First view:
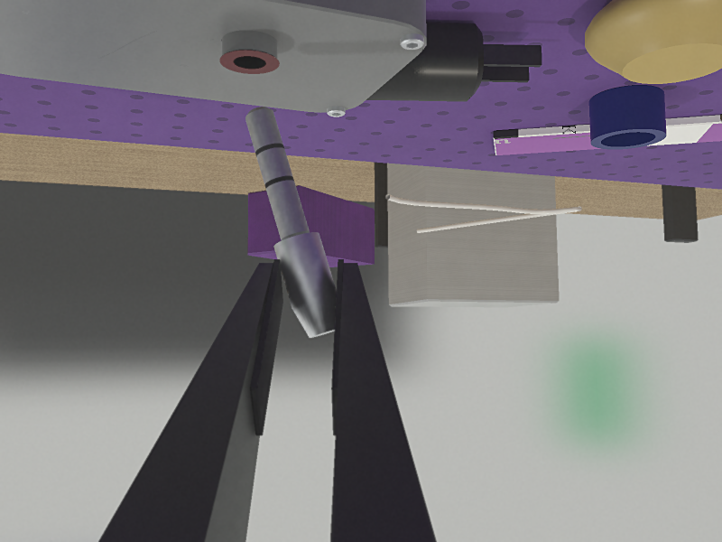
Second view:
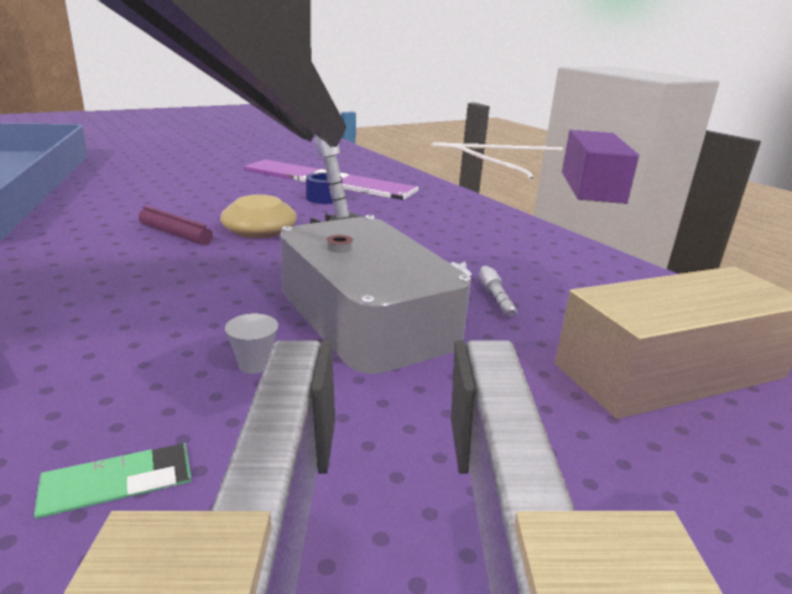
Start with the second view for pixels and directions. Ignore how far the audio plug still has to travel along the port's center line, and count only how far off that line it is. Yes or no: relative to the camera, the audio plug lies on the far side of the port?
Yes
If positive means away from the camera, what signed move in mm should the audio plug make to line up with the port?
-3.6 mm
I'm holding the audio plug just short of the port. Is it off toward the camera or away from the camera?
It's off away from the camera.
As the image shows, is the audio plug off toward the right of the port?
Yes
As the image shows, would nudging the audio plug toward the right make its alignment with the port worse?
Yes
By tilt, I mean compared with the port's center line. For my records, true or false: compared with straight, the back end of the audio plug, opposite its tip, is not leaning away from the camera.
False
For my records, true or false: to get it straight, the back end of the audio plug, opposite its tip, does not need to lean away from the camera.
True
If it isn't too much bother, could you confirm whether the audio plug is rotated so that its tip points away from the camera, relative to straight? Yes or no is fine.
No
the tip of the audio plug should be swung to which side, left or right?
left
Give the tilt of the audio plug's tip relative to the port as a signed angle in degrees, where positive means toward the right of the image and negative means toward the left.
+13°
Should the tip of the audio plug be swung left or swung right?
It should be swung left.
